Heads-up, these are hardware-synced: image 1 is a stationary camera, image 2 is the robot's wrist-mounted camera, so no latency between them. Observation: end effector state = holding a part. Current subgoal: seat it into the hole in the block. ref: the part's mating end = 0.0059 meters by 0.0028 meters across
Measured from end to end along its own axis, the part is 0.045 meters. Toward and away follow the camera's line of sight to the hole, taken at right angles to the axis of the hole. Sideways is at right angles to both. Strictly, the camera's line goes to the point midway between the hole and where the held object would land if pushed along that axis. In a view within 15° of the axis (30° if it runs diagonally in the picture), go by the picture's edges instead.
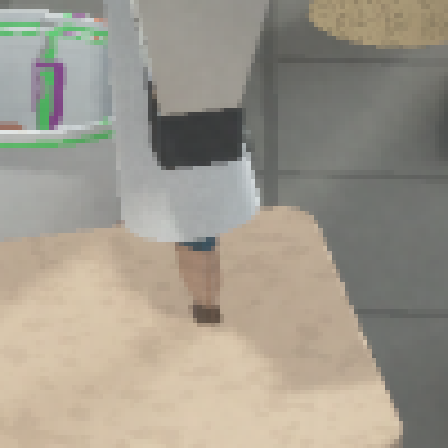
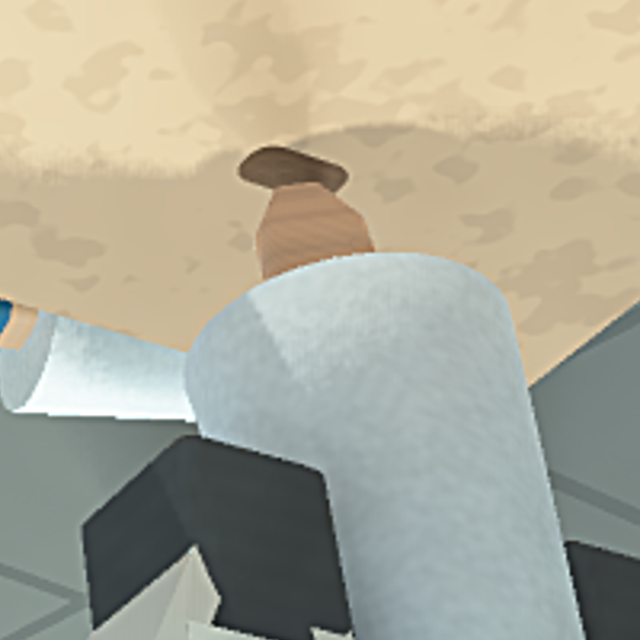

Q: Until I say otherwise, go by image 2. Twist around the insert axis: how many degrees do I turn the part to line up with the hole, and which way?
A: 32°, clockwise

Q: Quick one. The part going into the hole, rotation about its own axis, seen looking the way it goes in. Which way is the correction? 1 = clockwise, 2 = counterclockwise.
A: 1

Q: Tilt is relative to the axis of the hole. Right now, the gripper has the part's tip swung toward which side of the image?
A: Left

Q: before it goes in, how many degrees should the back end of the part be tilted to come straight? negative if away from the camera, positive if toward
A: -4°

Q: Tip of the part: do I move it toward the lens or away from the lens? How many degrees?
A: Toward the lens, 4°

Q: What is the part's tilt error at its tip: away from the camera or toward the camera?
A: The tip is off by 4° away from the camera.

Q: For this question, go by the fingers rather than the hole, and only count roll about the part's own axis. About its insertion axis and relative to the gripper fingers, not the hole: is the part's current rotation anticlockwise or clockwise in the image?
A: anticlockwise
